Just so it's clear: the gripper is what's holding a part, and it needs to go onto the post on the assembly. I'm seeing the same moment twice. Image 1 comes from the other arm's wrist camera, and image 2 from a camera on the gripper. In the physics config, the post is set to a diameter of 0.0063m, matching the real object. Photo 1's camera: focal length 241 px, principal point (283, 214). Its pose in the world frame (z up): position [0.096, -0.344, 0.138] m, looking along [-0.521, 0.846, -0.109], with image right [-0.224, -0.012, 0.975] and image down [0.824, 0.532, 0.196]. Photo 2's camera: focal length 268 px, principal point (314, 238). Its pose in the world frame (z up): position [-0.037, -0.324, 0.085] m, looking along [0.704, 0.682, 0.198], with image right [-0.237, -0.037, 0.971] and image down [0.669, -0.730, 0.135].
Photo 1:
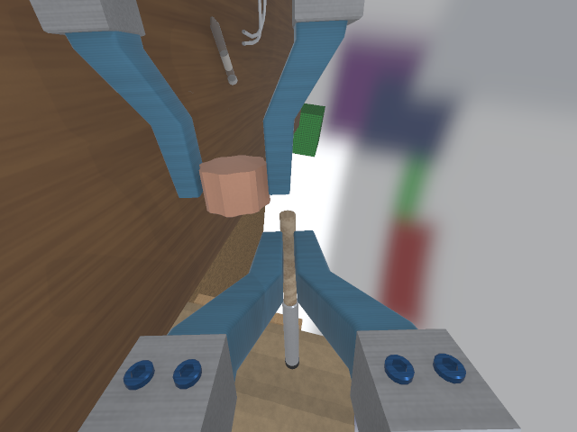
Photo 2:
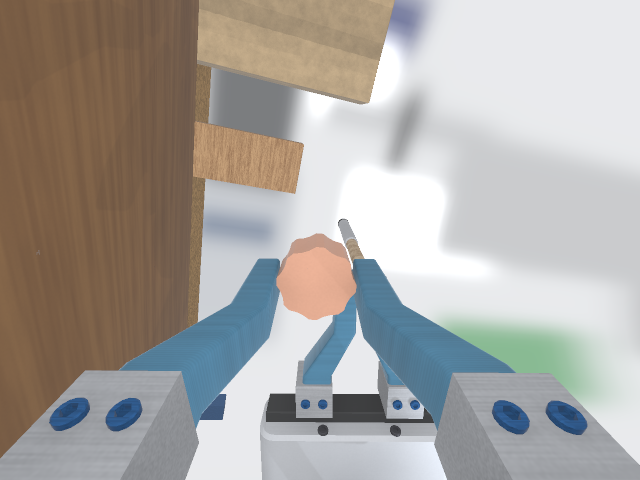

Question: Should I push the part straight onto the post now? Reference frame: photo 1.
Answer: Not yet. Move the part 19.2 mm right and 9.5 mm toward the camera. Then push it straight on.
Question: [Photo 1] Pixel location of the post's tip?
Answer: (287, 213)
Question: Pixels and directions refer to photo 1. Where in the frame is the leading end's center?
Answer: (238, 202)
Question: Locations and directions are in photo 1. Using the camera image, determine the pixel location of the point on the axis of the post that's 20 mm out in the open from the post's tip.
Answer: (285, 164)
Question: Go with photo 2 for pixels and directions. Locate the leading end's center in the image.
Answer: (316, 265)
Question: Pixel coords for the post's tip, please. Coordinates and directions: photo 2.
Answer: (366, 280)
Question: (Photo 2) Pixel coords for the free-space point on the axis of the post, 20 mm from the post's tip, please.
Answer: (377, 306)
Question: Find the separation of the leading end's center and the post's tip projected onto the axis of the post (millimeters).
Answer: 2.3 mm
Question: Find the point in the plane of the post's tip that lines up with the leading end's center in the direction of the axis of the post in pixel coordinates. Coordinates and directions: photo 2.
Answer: (316, 263)
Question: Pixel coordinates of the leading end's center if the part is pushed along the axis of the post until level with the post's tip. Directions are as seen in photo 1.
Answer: (239, 207)
